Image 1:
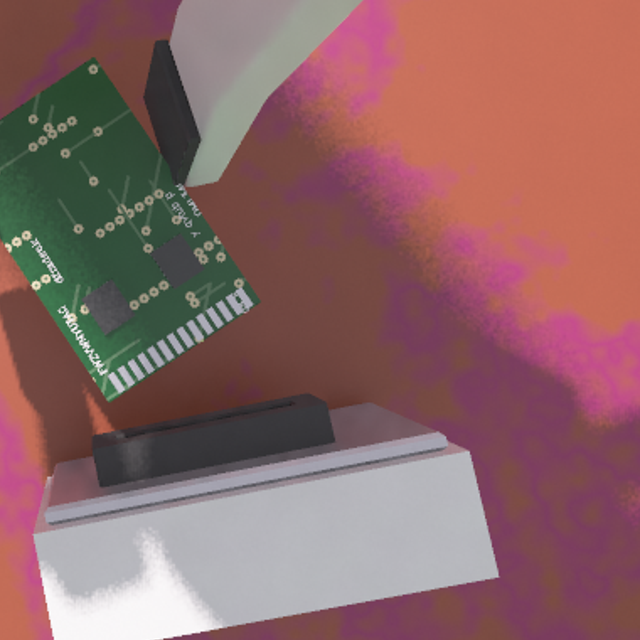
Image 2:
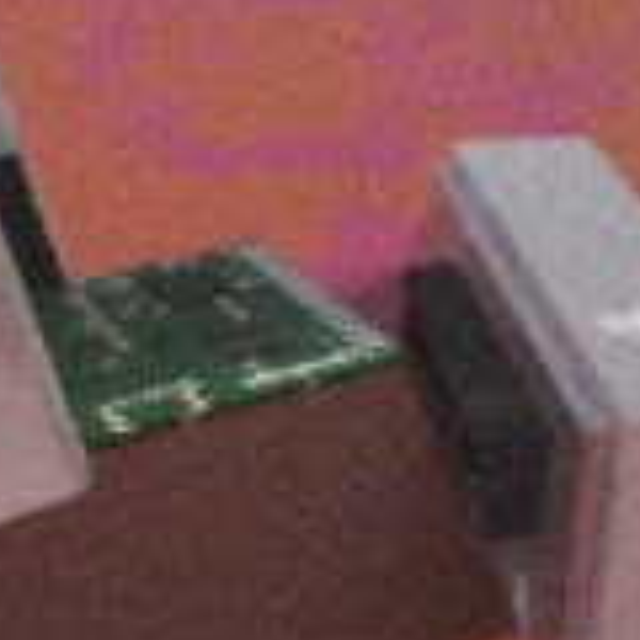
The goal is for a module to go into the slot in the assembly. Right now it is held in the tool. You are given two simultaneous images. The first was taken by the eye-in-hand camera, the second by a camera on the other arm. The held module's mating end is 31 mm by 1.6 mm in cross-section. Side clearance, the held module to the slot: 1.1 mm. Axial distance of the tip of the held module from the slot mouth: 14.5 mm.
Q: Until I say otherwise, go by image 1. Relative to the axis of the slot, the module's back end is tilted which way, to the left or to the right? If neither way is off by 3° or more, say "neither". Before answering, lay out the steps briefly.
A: Tip at (184, 352)
50 mm back along its center line: (22, 111)
If it were straight, that would be at (123, 69)
The difference has a component of 106.5 px to the left
At about 5.75 px/mm, that's 106.5 / 5.75 = 18.5 mm
Its back end leans asin(18.5 / 50) = 22° that way, so its tip points to the right
=> left
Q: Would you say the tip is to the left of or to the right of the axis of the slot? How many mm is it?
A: left, 0.8 mm
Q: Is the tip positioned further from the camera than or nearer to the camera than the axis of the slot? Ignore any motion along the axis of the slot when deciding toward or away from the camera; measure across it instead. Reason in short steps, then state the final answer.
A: Image 1: tip at (184, 352), slot at (204, 420)
Image 2: tip at (327, 298), slot at (439, 391)
Let g be the gap along the axis, d the offset away from image 1's camera, and s the offset to the right in image 1
s ≈ -0.8 mm
In image 1 it looks 11.6 mm out along the axis: 0.98 g + 0.18 d = 11.6
In image 2 it looks -11.3 mm across the axis (down is positive): 0.8 d - 0.61 s = -11.3
Solving: g = 14.5 mm, d = -14.7 mm
=> nearer
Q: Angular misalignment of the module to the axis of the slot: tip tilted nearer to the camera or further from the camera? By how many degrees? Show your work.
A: If it were straight, the module would be seen about 84° from end-on
It's seen about 81° from end-on
Its back end leans 84 - 81 = 3° nearer to the camera, so its tip points further from the camera
=> further, 3°
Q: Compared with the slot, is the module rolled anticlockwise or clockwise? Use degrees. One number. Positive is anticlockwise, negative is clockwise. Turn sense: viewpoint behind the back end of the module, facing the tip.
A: 0
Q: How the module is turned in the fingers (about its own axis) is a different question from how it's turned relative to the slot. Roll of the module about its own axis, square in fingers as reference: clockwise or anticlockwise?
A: clockwise
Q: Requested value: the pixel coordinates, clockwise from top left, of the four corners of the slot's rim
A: (117, 435), (289, 401), (294, 404), (117, 438)
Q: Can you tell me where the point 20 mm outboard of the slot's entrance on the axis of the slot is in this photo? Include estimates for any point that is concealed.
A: (181, 314)
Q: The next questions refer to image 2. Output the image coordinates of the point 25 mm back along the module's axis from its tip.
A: (119, 349)
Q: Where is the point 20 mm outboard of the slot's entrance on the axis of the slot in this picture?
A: (272, 404)
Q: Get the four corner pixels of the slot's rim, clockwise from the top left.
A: (410, 312), (475, 454), (472, 483), (408, 337)
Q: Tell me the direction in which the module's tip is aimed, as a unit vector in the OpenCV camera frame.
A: [0.77, -0.13, 0.63]
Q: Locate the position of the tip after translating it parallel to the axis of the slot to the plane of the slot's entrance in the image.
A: (452, 291)
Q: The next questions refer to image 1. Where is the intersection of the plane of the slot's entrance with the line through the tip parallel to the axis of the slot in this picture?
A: (202, 437)
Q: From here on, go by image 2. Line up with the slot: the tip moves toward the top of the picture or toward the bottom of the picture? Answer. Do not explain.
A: down
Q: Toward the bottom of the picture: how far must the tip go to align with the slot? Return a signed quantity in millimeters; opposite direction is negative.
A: 11.6
